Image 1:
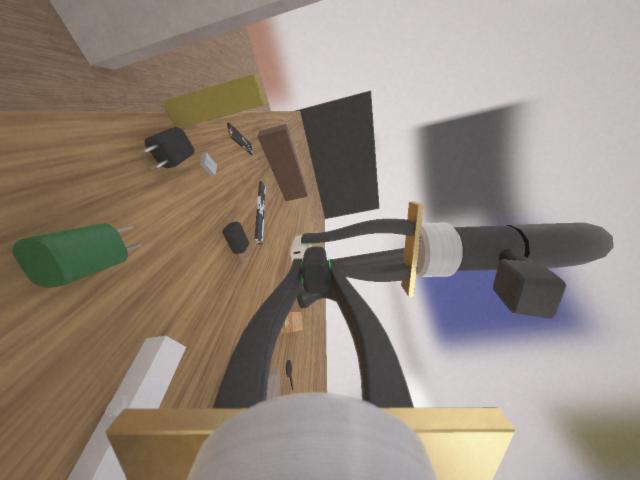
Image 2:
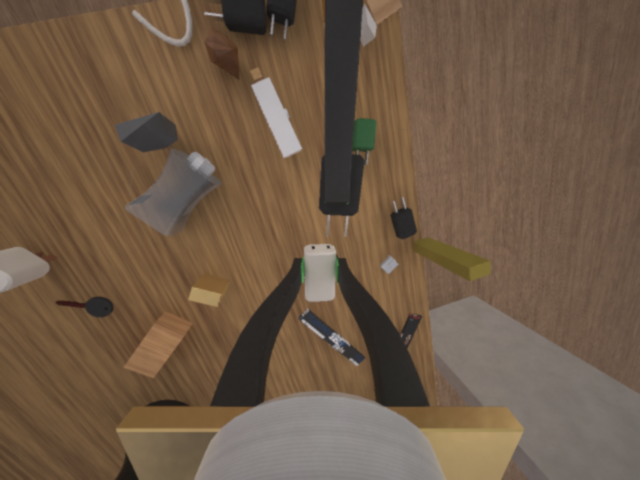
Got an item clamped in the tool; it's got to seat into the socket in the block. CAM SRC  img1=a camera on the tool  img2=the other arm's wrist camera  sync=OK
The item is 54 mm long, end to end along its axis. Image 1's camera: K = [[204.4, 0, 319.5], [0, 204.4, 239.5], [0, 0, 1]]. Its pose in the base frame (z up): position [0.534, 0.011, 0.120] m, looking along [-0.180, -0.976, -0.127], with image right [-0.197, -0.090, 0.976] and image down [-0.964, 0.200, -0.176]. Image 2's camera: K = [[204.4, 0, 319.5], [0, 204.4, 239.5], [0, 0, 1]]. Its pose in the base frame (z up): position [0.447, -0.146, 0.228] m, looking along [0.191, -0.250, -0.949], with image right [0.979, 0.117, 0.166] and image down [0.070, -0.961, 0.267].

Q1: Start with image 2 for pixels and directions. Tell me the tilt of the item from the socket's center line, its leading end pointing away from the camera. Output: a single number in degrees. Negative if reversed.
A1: 0
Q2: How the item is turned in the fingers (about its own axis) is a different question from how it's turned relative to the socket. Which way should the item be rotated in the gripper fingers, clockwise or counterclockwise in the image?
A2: Clockwise
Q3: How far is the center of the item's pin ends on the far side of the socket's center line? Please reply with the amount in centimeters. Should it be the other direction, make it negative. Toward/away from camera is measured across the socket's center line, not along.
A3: -1.95
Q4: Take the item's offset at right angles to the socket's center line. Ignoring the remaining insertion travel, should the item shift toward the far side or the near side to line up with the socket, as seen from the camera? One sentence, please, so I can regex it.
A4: It should shift toward the far side.
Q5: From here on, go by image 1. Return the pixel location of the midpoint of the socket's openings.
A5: [298, 258]
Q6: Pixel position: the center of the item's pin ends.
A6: [316, 254]
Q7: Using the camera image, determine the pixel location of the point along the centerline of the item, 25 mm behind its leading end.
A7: [315, 263]
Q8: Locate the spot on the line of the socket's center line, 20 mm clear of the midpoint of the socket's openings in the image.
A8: [296, 266]
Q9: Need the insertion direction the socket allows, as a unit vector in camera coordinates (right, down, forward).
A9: [-0.01, -0.31, 0.95]
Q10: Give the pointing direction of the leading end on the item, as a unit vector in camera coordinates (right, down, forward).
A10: [-0.01, -0.25, 0.97]
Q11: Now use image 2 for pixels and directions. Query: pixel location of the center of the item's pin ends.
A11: [335, 235]
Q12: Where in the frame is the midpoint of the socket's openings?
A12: [320, 247]
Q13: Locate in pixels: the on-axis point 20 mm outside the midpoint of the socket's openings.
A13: [321, 224]
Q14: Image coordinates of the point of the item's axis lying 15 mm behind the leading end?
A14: [337, 215]
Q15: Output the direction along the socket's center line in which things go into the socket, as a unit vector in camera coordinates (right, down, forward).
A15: [0.00, 0.94, 0.35]
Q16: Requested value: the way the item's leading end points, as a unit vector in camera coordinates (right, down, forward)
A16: [-0.06, 0.94, 0.34]
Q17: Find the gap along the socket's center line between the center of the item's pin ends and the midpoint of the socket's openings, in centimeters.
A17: 1.71
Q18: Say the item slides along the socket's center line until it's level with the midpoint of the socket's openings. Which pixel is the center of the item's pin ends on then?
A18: [335, 257]
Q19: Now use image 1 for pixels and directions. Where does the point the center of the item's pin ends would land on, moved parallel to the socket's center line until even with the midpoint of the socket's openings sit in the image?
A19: [316, 248]
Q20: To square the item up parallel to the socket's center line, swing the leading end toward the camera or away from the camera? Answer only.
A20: toward
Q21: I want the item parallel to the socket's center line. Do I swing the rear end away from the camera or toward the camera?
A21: away
